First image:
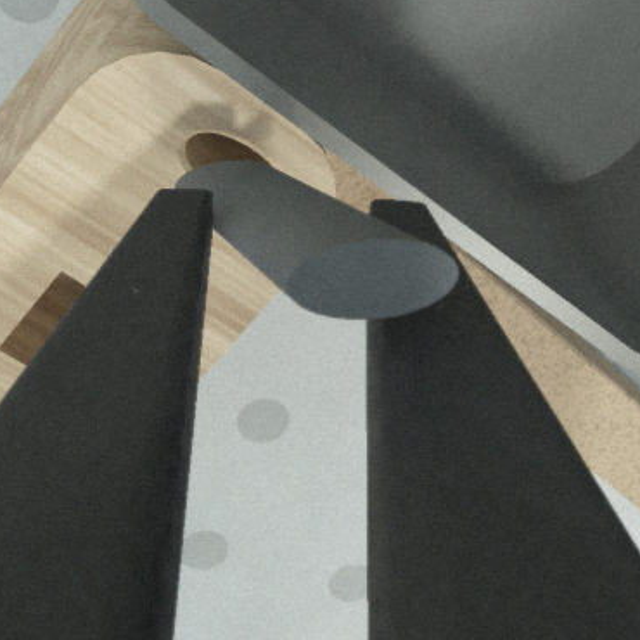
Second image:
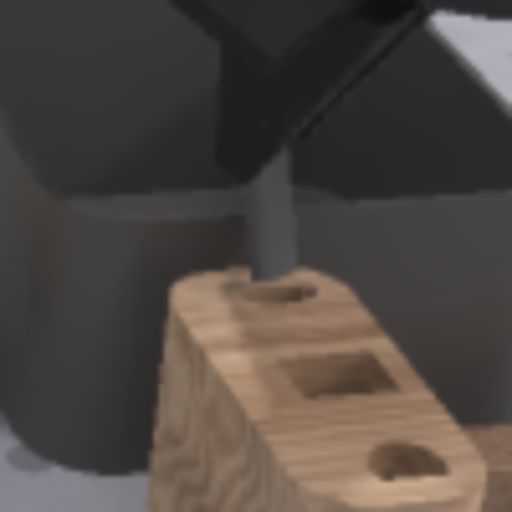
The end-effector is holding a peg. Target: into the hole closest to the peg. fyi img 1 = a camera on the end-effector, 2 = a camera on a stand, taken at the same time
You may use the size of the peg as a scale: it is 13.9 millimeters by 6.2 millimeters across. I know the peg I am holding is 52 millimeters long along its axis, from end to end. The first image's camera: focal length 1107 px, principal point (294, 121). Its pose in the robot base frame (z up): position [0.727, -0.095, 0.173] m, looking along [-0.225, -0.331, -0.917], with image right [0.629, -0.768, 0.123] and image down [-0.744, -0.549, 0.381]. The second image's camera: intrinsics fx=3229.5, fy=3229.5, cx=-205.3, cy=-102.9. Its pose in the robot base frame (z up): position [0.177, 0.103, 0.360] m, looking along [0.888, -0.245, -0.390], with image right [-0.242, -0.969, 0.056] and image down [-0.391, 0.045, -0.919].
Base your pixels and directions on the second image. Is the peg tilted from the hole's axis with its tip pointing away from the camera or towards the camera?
Towards
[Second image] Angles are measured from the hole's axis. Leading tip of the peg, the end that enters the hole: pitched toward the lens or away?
Toward the lens
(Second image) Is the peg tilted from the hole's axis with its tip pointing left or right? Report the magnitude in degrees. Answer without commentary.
Right, 12 degrees
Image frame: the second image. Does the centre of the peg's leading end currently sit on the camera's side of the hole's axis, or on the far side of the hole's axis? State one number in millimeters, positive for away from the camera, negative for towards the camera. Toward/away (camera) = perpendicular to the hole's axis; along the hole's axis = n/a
-0.7
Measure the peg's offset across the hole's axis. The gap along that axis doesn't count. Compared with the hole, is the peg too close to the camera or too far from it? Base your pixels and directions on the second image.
Too close
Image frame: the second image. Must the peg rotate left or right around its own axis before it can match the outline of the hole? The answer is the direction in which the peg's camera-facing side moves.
Left
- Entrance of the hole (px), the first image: (236, 174)
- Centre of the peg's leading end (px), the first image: (230, 186)
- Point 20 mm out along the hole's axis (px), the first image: (250, 252)
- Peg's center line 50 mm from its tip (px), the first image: (366, 274)
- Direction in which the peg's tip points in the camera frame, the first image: [-0.27, -0.08, 0.96]
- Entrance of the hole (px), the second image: (276, 292)
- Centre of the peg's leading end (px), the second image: (274, 274)
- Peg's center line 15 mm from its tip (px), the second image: (268, 198)
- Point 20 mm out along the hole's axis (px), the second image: (288, 201)
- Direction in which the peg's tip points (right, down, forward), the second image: [0.09, 0.99, 0.10]
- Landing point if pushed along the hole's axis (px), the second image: (271, 293)
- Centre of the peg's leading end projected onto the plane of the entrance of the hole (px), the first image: (228, 171)
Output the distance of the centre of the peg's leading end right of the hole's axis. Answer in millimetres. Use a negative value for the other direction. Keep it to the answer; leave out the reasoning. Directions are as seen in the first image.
-0.9
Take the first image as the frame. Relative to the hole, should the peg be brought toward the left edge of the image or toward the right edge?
It should be brought toward the right edge.
